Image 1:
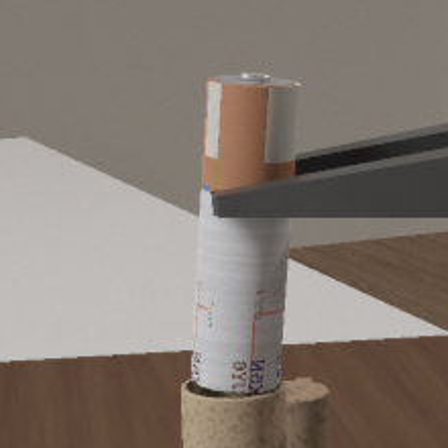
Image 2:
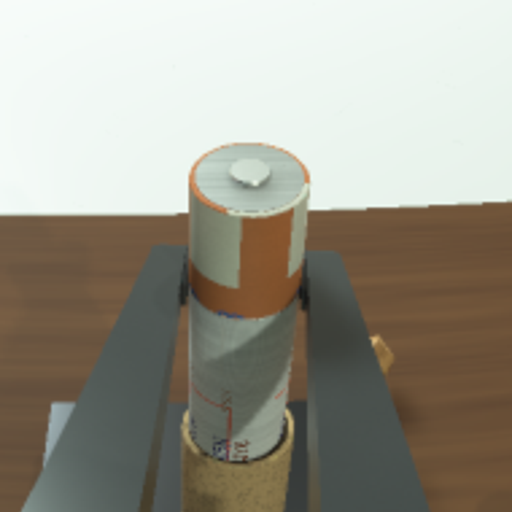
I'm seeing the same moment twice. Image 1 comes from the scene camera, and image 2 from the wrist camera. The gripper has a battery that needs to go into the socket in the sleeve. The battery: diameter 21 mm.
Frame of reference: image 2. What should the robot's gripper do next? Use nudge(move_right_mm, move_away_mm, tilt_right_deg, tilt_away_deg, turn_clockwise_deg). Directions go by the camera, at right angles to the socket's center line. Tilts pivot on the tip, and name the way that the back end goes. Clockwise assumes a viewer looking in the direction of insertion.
nudge(0.6, 0.5, 0, 5, 0)
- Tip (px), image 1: (235,381)
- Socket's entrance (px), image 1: (233,384)
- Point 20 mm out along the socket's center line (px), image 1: (230,302)
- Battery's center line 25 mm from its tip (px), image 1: (241,277)
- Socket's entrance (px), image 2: (238,425)
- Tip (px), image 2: (235,423)
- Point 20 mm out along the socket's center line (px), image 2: (242,362)
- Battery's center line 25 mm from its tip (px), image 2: (240,350)
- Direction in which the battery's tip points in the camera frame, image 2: [0.04, 0.86, 0.51]
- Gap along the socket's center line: 0.10 cm
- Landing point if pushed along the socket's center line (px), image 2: (235,426)
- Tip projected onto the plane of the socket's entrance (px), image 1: (235,385)
